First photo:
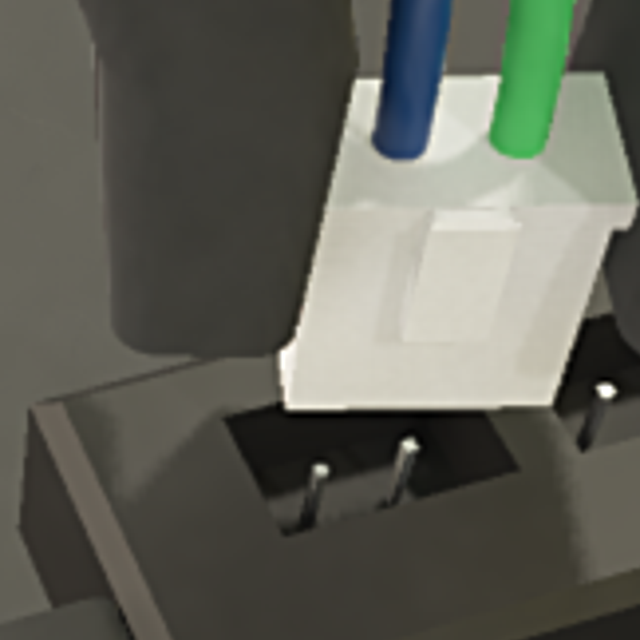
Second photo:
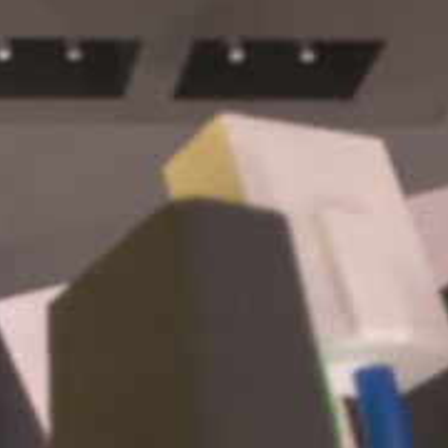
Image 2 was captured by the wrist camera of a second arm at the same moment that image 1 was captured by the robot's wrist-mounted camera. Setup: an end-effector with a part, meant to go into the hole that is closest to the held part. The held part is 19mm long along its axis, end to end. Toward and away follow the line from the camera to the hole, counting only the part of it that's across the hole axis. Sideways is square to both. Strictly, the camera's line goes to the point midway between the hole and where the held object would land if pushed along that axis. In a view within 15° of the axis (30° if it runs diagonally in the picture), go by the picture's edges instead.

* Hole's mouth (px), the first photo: (369, 443)
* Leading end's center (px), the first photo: (407, 350)
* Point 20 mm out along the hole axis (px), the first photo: (435, 227)
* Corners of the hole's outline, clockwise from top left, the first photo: (221, 417), (450, 355), (521, 470), (284, 537)
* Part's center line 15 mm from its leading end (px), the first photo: (447, 184)
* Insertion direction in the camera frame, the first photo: [0.02, 0.64, 0.77]
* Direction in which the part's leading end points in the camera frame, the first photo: [0.07, 0.62, 0.78]
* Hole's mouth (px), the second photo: (275, 71)
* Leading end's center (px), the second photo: (270, 151)
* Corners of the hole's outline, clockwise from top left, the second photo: (194, 38), (388, 39), (351, 101), (170, 100)
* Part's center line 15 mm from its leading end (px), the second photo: (323, 322)
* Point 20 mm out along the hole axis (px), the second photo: (331, 290)
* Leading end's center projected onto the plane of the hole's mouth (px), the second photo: (252, 78)
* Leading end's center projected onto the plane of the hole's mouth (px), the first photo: (385, 422)

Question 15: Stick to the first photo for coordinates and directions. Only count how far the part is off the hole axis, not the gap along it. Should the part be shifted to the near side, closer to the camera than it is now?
Yes

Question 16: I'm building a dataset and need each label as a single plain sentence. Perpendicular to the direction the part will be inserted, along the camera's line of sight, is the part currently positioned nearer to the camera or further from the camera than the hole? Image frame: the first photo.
It is positioned further from the camera.

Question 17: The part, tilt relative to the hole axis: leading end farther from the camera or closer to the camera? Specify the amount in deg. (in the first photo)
Farther, 3 degrees

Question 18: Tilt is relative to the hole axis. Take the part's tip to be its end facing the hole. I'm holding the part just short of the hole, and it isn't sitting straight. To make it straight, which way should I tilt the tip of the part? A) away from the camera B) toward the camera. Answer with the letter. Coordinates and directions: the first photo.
B

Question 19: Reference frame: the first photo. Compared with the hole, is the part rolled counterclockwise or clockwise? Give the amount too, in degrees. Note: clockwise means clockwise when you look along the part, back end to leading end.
Clockwise, 19 degrees

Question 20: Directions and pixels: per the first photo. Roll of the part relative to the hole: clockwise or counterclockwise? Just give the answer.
Clockwise

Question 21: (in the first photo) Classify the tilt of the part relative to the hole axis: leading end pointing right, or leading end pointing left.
Right

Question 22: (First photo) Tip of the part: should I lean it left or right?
Left.
